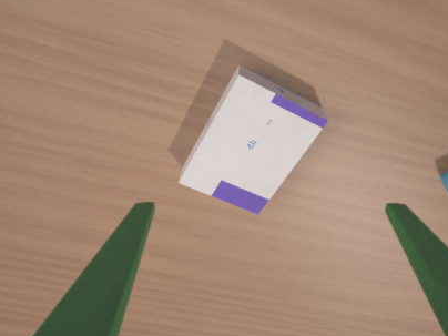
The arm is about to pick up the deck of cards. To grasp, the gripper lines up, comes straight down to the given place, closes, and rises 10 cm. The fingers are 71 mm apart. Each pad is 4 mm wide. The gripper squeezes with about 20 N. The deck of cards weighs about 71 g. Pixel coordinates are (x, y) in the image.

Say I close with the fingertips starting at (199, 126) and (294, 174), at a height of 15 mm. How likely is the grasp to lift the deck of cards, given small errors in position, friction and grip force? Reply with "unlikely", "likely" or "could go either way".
could go either way
